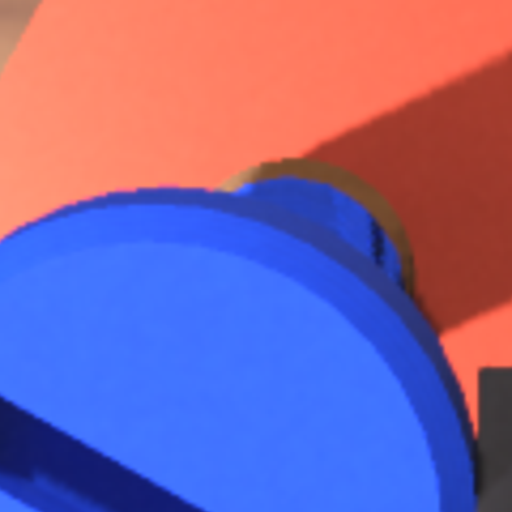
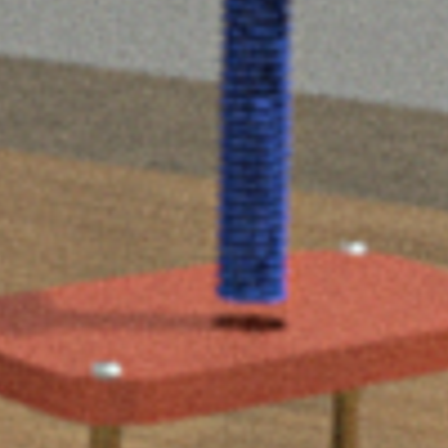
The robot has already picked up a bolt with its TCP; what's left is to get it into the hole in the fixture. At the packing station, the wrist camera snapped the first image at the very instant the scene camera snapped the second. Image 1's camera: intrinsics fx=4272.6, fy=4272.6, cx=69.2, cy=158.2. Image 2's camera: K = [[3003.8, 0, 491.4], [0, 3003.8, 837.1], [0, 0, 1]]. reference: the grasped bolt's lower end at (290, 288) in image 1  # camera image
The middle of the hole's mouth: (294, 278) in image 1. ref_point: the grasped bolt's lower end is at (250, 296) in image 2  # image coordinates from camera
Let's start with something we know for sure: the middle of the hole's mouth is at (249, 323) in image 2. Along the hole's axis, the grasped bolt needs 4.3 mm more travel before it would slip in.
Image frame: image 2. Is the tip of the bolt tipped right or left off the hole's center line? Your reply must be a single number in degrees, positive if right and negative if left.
0
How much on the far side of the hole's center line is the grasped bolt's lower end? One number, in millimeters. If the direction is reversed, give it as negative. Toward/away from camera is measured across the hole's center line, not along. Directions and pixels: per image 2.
0.1
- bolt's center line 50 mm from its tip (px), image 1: (204, 438)
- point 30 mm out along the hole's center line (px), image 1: (245, 355)
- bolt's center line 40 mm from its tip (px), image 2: (255, 40)
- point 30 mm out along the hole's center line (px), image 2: (255, 134)
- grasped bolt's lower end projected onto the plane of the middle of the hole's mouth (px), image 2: (249, 323)
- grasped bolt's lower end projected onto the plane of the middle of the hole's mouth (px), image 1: (296, 279)
